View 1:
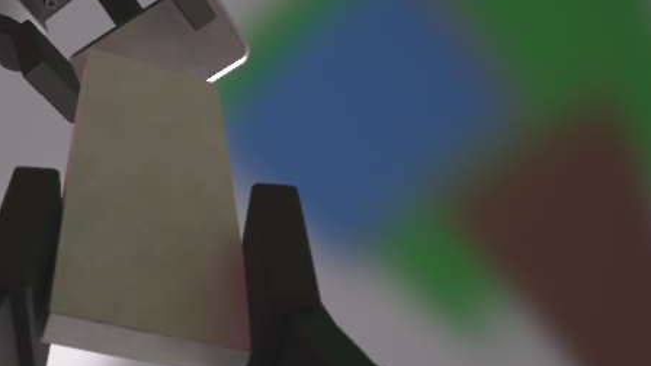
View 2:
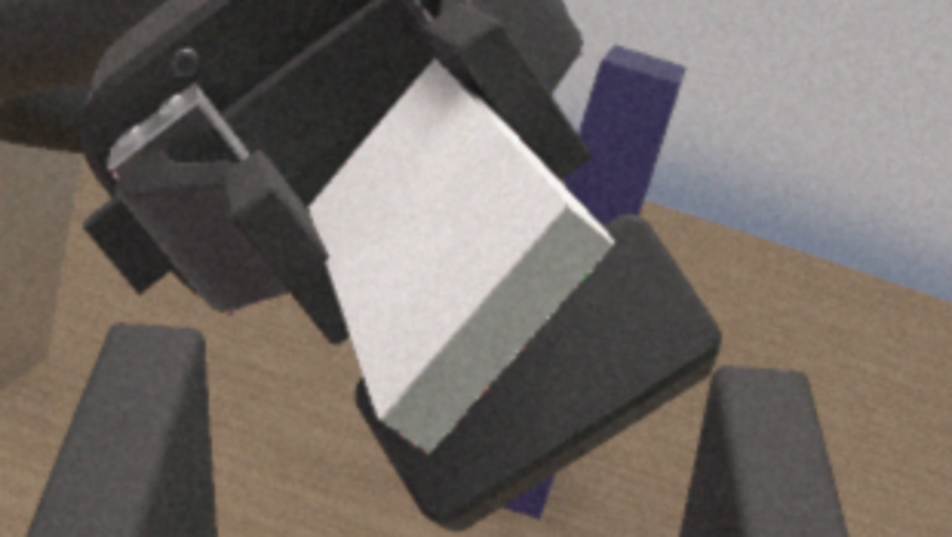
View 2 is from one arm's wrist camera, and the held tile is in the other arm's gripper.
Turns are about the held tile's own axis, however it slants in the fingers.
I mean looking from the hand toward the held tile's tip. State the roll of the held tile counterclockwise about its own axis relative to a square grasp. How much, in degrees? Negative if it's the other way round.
-15
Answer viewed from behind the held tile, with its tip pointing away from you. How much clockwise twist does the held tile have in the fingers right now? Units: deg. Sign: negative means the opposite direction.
15
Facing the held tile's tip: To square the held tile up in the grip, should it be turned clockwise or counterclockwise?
Clockwise
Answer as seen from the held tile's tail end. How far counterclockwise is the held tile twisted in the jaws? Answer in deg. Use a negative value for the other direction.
-15
